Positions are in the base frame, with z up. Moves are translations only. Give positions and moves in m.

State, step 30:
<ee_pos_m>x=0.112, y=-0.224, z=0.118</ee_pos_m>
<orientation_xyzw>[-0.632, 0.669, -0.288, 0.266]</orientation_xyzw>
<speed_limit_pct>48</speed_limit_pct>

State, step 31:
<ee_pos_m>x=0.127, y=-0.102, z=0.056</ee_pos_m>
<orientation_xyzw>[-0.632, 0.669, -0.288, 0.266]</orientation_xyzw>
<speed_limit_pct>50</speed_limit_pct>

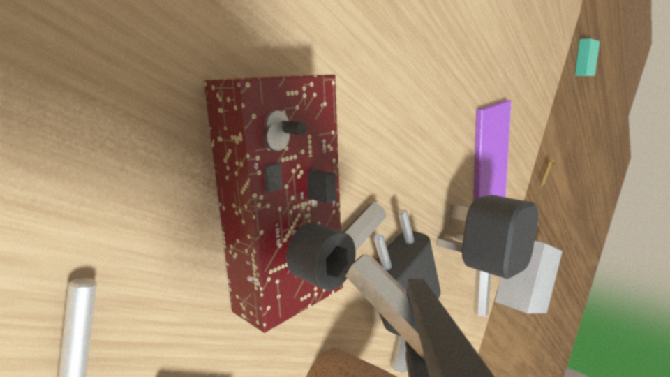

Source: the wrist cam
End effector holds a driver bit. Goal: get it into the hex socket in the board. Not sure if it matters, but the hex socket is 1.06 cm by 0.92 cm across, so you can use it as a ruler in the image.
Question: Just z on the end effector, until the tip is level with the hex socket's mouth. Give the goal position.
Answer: x=0.127, y=-0.102, z=0.050

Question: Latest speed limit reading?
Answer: 50%

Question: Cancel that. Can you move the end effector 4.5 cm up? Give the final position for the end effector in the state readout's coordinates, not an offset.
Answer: x=0.127, y=-0.102, z=0.101
